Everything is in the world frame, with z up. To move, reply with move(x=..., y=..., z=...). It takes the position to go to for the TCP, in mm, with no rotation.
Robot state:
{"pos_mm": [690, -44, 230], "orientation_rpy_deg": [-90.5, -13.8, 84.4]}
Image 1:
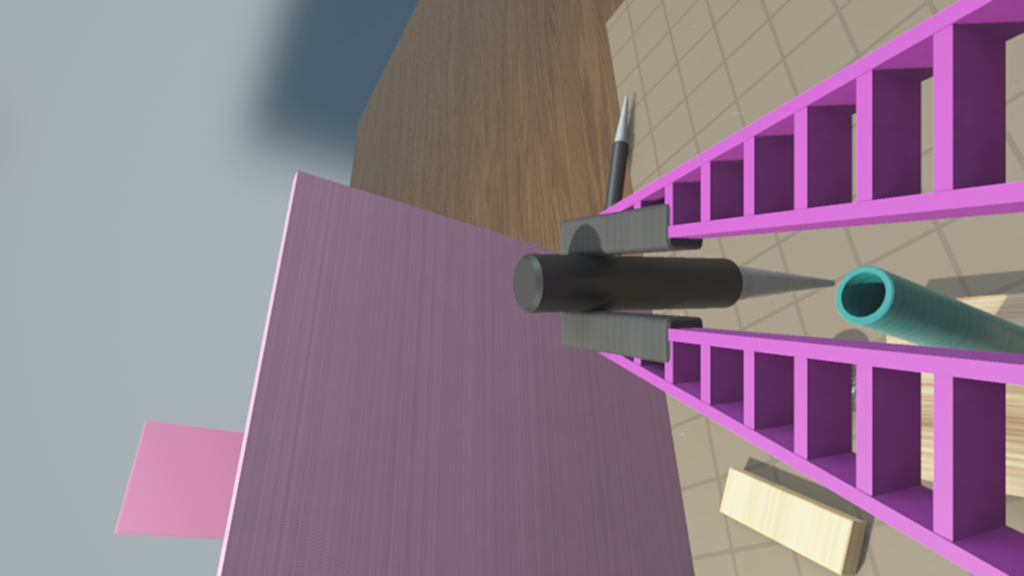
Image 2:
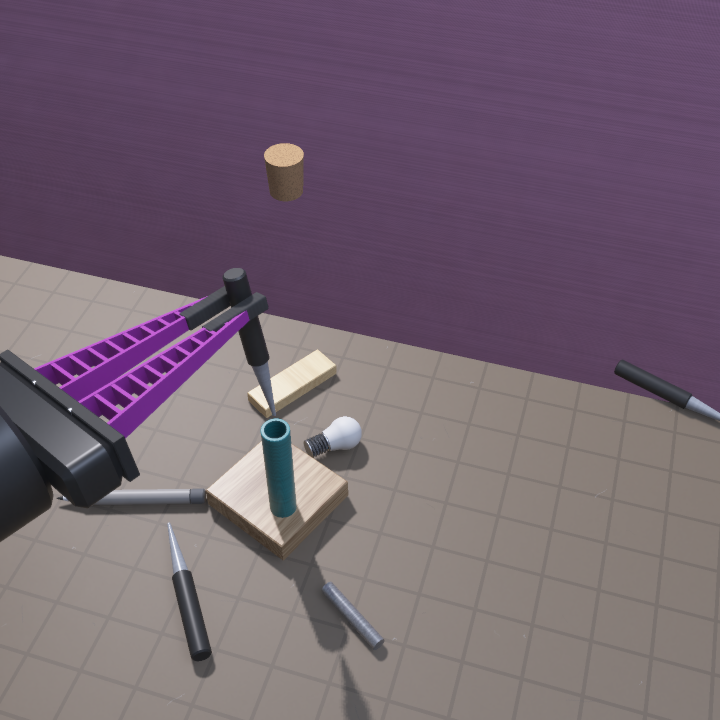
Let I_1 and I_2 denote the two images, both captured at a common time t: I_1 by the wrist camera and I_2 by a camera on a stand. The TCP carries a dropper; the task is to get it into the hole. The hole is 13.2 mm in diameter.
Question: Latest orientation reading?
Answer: [-90.5, -13.8, 84.4]
